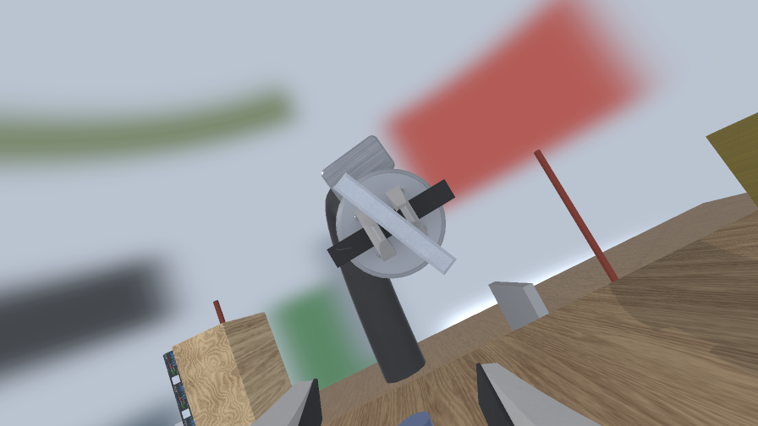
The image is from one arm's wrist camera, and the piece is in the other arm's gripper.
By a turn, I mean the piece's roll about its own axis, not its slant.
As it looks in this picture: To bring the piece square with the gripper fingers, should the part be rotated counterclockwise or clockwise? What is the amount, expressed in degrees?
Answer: clockwise, 21 degrees
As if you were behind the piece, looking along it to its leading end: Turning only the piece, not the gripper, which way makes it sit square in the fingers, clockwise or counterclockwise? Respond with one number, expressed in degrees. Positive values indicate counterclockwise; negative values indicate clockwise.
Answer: 21
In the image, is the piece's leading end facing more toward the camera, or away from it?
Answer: toward
